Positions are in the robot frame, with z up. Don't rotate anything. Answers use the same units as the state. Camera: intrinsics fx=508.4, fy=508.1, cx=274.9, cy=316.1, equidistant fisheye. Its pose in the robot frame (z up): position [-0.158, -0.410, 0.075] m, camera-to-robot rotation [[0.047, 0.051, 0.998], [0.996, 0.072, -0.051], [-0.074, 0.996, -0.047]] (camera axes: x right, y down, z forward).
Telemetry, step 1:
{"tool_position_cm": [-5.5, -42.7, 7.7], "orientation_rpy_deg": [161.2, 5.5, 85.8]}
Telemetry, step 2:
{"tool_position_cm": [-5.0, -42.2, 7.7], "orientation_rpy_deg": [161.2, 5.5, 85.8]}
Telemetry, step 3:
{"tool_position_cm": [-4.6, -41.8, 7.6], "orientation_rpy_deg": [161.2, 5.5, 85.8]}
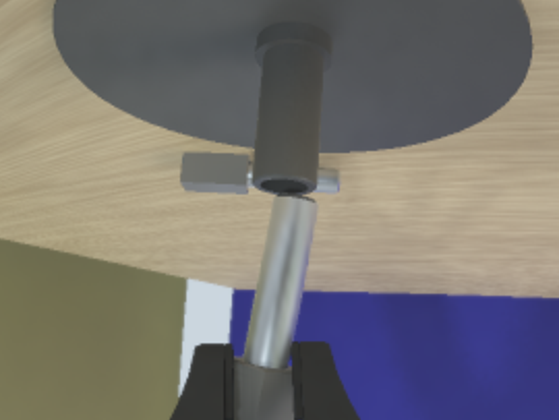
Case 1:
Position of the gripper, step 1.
[-5.5, -42.7, 7.7]
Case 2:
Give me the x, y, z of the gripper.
[-4.6, -41.8, 7.6]
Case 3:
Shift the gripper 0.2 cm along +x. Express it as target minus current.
[0.2, 0.0, 0.0]
